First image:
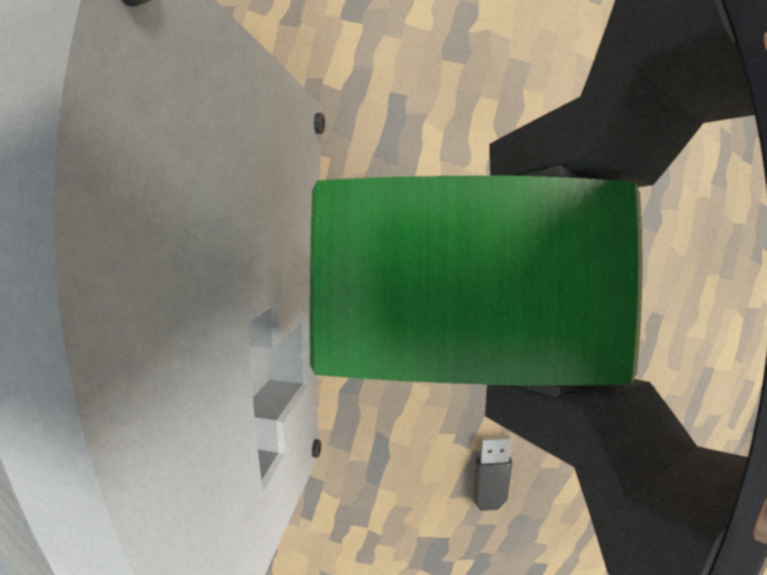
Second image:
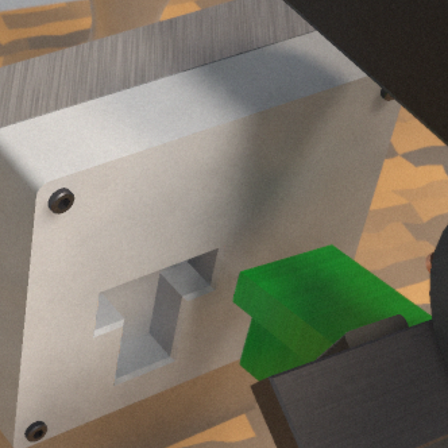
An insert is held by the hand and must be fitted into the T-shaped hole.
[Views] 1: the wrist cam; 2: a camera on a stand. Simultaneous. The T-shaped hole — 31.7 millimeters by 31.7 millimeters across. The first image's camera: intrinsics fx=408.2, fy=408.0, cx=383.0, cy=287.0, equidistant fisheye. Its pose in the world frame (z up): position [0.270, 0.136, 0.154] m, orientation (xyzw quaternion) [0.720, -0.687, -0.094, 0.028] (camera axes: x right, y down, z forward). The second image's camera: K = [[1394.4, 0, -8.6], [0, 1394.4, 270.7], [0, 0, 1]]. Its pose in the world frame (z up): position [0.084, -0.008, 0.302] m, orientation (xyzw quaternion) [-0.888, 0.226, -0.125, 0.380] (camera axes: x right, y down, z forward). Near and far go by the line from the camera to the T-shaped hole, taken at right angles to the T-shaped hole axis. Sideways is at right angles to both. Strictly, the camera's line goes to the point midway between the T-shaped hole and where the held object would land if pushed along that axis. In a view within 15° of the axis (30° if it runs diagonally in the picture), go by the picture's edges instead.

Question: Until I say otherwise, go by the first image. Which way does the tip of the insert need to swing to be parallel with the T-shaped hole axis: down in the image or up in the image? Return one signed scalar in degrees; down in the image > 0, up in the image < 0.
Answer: -1

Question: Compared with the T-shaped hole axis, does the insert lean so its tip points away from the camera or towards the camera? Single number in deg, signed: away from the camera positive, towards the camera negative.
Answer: 6

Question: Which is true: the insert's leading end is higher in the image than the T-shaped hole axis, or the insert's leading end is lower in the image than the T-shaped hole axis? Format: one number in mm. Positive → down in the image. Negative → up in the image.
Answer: -19.7

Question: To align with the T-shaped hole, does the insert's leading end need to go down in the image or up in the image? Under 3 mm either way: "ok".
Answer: Down

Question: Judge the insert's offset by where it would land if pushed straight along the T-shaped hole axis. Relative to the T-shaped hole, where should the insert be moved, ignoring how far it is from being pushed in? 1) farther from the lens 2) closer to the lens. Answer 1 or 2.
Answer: 1

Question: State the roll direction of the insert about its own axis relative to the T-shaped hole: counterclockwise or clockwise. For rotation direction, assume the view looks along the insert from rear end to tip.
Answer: Clockwise

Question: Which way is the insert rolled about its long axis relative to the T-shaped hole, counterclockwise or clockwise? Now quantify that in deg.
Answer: Clockwise, 9 degrees

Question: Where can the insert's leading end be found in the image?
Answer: (336, 277)

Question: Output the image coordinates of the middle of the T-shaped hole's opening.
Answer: (285, 378)

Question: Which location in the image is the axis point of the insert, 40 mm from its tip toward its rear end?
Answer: (571, 281)

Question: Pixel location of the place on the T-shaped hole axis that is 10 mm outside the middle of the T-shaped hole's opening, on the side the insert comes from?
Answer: (332, 383)

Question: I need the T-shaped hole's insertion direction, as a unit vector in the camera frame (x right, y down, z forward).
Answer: [-0.99, -0.06, 0.09]

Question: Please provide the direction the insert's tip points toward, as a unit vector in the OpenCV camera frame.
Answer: [-0.98, -0.02, 0.19]

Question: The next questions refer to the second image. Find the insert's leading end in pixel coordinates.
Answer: (268, 306)

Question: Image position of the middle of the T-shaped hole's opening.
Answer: (153, 322)

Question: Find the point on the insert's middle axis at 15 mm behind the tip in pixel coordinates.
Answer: (315, 343)

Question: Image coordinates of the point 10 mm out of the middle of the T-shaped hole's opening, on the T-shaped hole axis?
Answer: (179, 351)

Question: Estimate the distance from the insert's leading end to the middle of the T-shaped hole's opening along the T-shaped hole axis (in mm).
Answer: 11.8 mm

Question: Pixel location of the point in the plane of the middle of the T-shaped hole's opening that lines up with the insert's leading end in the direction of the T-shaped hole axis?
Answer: (237, 274)

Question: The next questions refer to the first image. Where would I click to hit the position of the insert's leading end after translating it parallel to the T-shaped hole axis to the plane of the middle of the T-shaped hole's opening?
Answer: (272, 274)

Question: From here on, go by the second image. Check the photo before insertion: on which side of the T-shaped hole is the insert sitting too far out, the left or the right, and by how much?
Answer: The right, 21.4 mm

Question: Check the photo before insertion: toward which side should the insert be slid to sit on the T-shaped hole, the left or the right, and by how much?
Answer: The left, 21.4 mm

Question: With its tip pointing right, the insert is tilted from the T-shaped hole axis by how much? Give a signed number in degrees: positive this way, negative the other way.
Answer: -6

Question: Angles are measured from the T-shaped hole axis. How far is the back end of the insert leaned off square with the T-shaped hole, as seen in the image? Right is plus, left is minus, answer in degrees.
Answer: 6°
